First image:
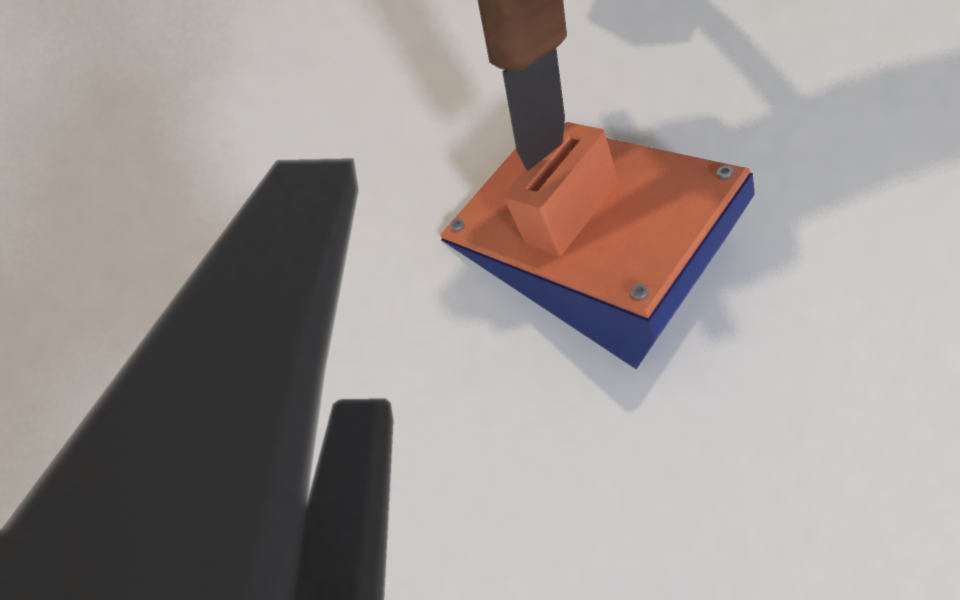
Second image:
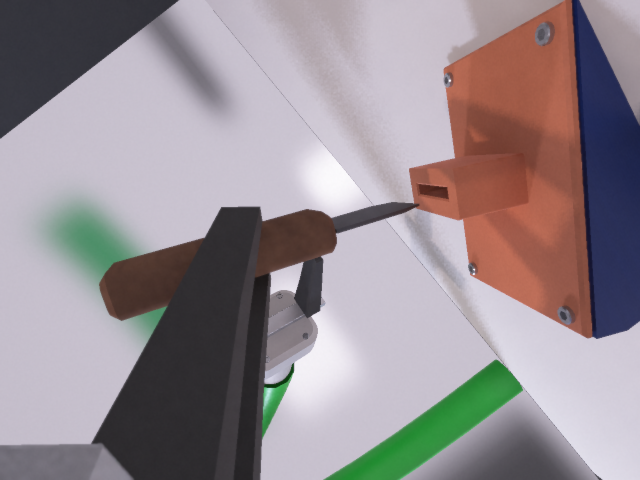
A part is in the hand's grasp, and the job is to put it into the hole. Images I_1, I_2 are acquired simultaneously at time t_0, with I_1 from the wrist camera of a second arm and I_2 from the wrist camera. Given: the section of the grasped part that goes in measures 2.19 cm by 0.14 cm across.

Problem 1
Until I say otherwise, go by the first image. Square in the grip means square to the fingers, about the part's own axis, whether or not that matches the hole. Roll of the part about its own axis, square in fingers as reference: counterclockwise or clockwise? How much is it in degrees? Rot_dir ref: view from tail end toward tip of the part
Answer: Counterclockwise, 29°
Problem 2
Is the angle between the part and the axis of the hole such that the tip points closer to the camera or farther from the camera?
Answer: Closer
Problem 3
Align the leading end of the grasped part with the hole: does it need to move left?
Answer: No
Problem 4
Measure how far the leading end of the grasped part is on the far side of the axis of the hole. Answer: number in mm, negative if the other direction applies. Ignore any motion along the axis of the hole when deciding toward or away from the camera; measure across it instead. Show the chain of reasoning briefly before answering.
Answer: The first image: tip at [544, 157], hole at [553, 162]
The second image: tip at [405, 203], hole at [431, 191]
Let g be the gap along the axis, d the offset away from the first image's camera, and s the offset to the right in the first image
s ≈ -1.9 mm
In the first image it looks 2.7 mm out along the axis: 0.78 g + 0.63 d = 2.7
In the second image it looks 9.6 mm out along the axis: 0.92 g - 0.29 d - 0.25 s = 9.6
Solving: g = 8.1 mm, d = -5.8 mm
Final answer: -5.8
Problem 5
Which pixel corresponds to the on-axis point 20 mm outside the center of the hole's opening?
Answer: [535, 113]
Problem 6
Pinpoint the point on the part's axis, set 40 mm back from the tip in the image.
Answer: [525, 27]
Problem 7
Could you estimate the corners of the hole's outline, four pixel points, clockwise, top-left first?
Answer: [570, 136], [579, 138], [536, 190], [527, 187]
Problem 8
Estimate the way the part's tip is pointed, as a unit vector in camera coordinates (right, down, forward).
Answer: [0.20, 0.74, 0.64]
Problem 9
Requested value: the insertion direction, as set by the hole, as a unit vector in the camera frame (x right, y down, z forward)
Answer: [0.35, 0.60, 0.72]
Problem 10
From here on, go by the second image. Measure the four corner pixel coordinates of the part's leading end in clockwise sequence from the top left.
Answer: [392, 201], [419, 203], [419, 205], [393, 203]
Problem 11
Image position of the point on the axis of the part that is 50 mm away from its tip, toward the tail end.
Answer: [273, 243]
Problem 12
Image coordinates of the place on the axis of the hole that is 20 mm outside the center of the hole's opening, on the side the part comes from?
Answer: [376, 204]
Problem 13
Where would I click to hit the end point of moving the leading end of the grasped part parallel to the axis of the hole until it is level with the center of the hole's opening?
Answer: [426, 198]
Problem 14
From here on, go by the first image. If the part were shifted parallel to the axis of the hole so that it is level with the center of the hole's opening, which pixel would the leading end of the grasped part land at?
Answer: [552, 175]
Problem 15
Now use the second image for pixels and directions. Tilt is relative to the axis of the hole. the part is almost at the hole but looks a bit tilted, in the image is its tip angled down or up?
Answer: its tip is angled up.
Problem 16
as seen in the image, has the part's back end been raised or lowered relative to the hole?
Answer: it's been lowered.
